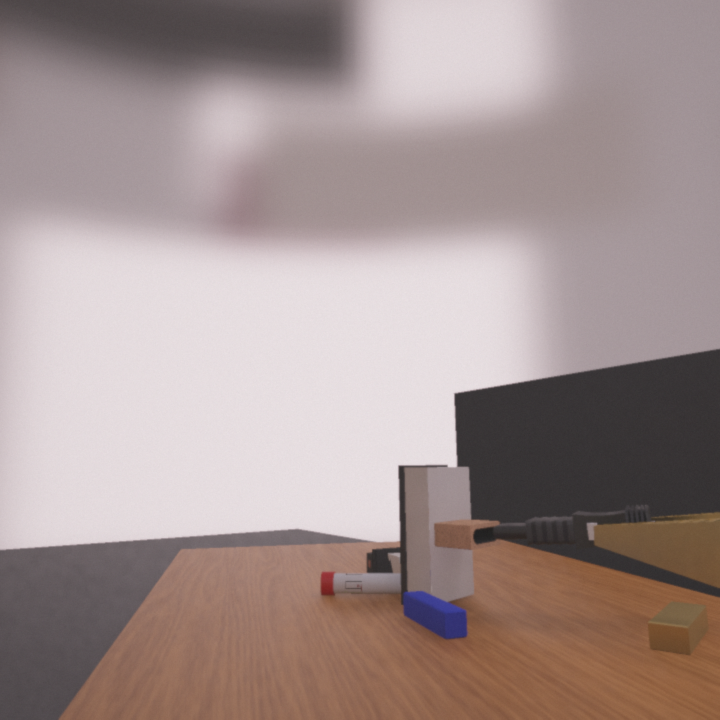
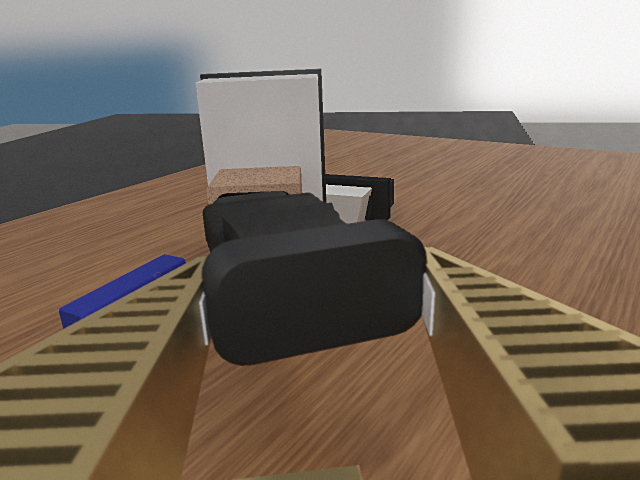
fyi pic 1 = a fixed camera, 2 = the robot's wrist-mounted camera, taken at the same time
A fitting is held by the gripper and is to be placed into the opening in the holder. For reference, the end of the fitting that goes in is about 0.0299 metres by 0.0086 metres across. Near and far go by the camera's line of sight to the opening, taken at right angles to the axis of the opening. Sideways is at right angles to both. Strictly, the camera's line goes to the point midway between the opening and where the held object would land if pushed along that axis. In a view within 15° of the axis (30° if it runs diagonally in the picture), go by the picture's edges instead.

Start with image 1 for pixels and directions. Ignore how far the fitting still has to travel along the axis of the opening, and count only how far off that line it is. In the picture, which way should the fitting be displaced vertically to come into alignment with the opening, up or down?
Down
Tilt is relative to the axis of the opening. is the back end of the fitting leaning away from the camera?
yes
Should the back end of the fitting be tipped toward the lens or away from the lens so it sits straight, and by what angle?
Toward the lens, 17°
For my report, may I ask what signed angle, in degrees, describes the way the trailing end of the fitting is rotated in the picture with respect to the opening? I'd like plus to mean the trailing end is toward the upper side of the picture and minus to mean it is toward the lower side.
+5°
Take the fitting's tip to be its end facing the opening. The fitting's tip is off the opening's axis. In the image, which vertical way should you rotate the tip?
Up
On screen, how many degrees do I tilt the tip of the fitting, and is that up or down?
5°, up
